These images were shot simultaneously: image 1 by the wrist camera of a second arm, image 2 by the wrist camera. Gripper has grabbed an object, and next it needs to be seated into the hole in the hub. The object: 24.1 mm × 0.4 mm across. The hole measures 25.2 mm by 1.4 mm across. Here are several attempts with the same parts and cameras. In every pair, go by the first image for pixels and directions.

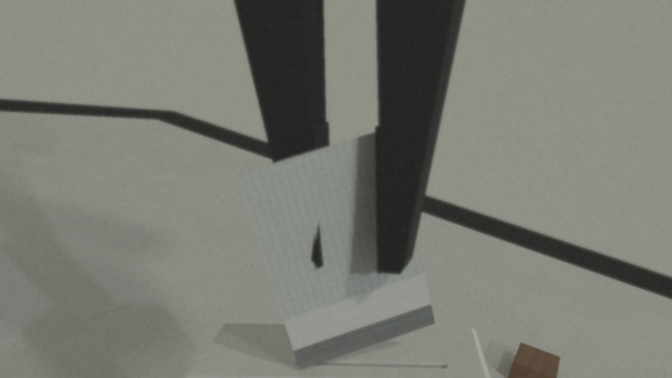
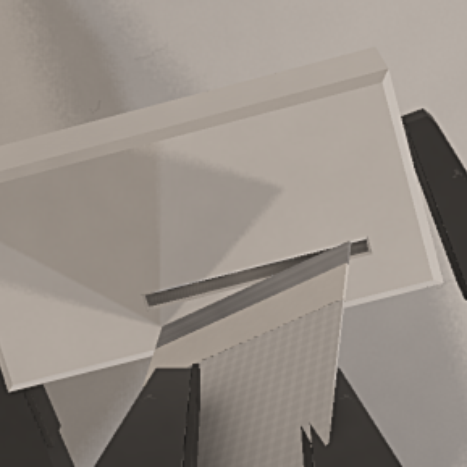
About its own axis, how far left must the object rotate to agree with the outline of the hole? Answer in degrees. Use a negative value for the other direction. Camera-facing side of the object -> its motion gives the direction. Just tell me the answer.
17
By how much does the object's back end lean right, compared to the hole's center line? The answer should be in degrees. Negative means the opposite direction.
-12
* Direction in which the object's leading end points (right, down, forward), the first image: [0.24, 0.89, 0.38]

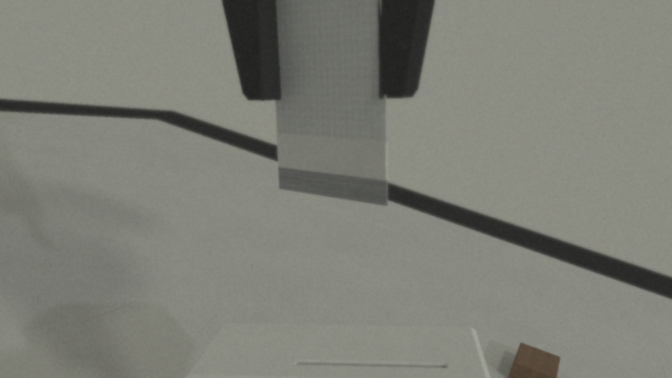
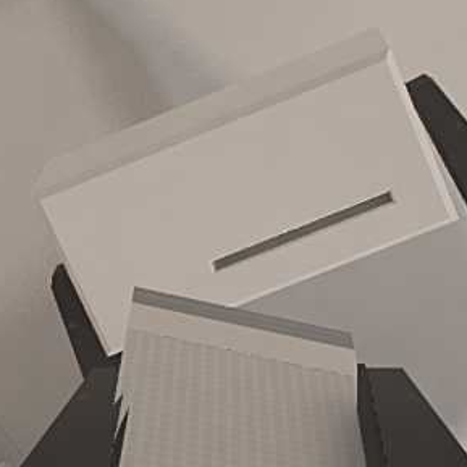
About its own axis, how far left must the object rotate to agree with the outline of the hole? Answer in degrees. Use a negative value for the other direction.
-36
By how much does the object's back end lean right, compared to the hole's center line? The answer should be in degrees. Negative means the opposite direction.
0
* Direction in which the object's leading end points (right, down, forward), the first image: [0.03, 0.97, 0.23]

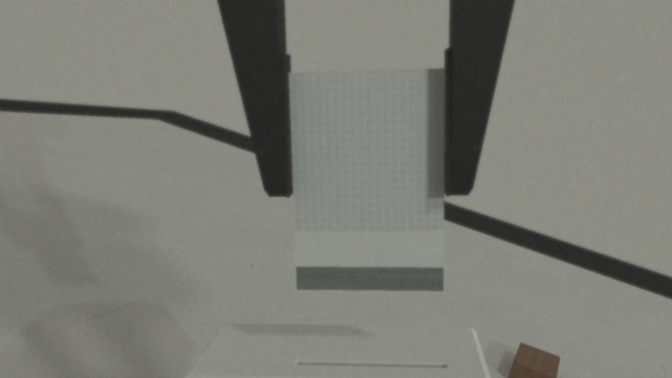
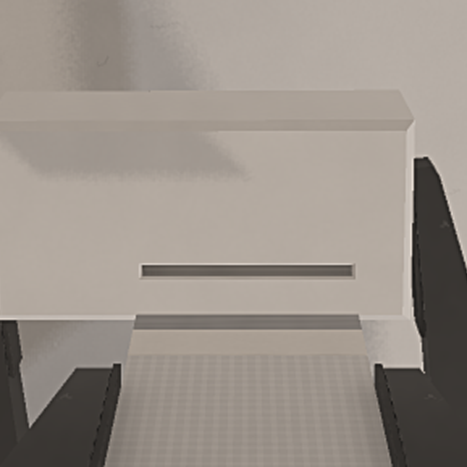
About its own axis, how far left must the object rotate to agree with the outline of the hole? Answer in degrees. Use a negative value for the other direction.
0
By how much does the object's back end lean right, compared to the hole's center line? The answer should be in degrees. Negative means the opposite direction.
0
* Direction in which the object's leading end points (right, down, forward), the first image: [0.03, 0.98, 0.19]
